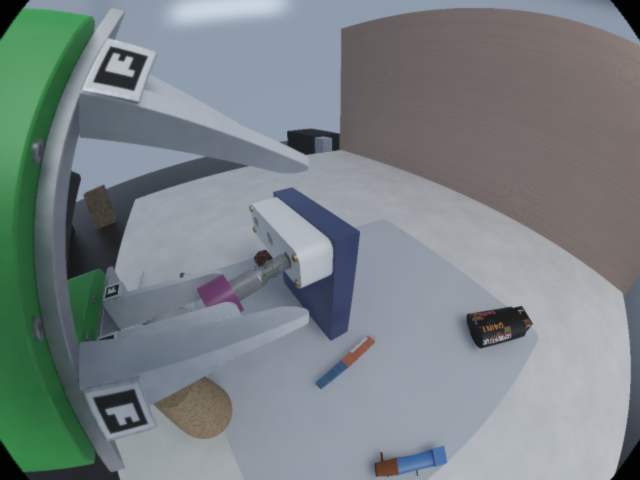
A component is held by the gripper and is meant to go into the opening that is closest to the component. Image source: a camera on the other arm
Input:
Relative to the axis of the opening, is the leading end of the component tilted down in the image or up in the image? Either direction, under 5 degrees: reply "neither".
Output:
up
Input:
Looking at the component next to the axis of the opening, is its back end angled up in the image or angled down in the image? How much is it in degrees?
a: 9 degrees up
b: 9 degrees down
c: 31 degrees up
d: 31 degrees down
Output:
b
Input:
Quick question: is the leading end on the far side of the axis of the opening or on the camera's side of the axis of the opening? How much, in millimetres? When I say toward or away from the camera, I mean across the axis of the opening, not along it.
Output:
Hard to tell from this view: somewhere between 5 mm to the camera's side and 6 mm to the far side. I'd look again from closer, or from another side.
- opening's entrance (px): (287, 260)
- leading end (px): (285, 260)
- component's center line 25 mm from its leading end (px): (257, 277)
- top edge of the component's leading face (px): (281, 254)
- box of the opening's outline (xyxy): [283, 252, 291, 267]
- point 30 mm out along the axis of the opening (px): (250, 274)
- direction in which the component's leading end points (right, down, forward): [0.76, -0.45, 0.47]
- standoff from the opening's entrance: 2 mm
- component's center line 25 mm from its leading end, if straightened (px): (254, 272)
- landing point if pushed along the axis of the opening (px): (287, 260)
